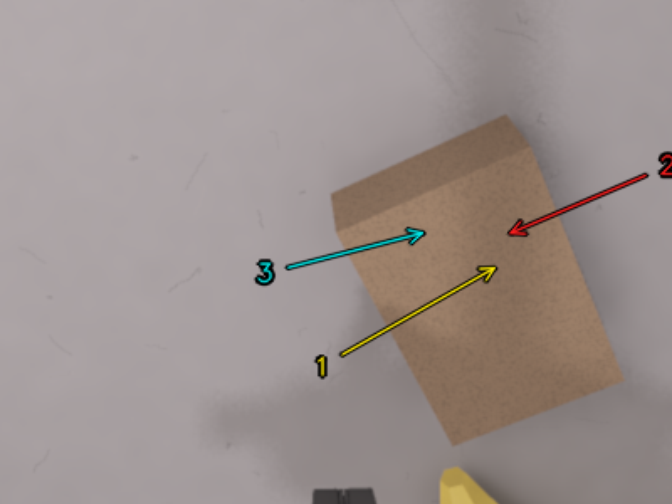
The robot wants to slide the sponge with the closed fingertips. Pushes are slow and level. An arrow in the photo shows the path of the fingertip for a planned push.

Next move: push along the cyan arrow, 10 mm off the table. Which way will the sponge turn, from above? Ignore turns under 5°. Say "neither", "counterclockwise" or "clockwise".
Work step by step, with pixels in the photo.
The push goes from (287, 267) to (422, 233).
In the photo, it goes mostly right.
The center of mass is at (478, 287). Projected to the push's height, it's at (475, 281).
The push's line passes above the center of mass.
Pushing right, above the center of mass, turns it clockwise.
Answer: clockwise
